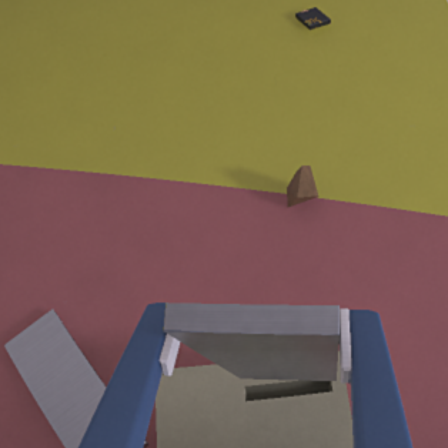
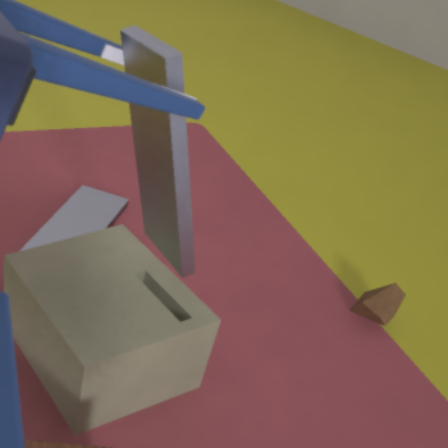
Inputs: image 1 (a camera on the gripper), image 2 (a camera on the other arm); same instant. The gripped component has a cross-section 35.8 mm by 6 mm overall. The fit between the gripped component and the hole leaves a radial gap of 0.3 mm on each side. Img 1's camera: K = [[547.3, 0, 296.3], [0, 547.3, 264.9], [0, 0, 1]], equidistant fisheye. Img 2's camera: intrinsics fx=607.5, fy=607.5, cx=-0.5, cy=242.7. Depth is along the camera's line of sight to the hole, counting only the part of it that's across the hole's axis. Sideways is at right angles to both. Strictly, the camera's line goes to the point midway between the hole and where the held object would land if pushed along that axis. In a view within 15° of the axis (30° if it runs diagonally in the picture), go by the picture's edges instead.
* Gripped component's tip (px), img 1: x=288, y=372
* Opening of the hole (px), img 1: x=288, y=389
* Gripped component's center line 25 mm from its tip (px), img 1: x=282, y=363
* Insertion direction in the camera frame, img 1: [0.00, 0.52, 0.85]
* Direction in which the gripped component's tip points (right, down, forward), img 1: [0.06, 0.30, 0.95]
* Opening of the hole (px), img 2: x=162, y=294
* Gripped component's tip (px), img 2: x=168, y=252
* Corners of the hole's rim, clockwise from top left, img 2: x=134, y=273, x=145, y=270, x=192, y=317, x=180, y=322
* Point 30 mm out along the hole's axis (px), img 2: x=173, y=243
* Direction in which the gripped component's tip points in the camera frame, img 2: [0.24, 0.77, 0.59]
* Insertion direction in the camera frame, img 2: [-0.01, 0.80, 0.60]
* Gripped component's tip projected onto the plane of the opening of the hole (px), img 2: x=158, y=296
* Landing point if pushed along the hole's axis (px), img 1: x=289, y=393

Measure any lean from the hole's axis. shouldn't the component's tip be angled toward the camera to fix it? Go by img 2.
yes

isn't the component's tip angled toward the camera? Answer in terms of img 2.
no

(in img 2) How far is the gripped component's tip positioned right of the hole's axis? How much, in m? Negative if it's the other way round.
-0.0013

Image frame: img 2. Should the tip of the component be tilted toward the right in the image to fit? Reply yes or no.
no

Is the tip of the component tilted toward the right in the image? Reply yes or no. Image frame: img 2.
yes

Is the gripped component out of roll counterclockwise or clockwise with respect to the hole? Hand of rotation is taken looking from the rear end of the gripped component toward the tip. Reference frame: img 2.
Clockwise

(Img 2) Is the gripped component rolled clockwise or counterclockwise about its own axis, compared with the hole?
Clockwise

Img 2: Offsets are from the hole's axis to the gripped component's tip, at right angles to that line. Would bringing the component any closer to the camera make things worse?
Yes

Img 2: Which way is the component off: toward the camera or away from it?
Toward the camera, 1.4 mm.
